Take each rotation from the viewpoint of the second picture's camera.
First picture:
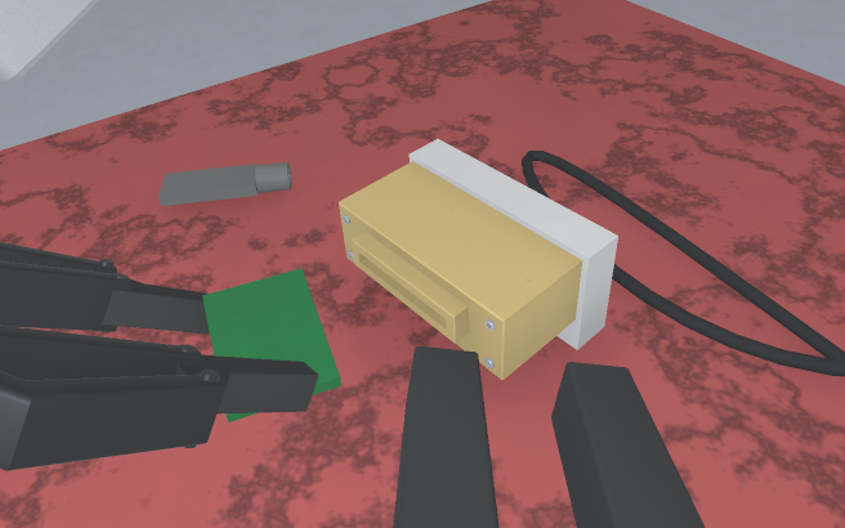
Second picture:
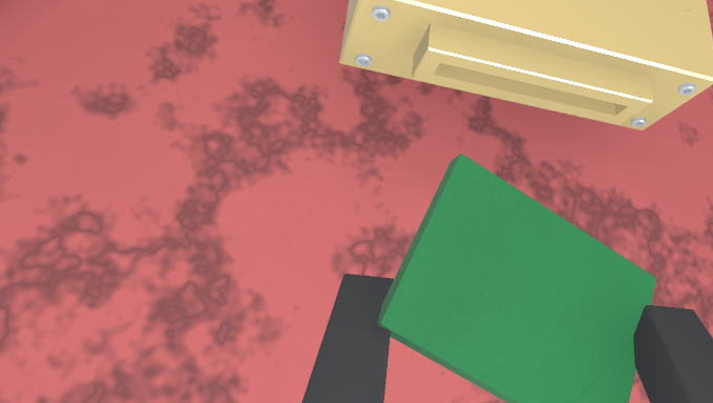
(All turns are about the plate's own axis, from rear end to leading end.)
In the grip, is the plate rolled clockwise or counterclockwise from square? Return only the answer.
clockwise
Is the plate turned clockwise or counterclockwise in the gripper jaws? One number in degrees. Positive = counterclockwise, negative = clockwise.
-19
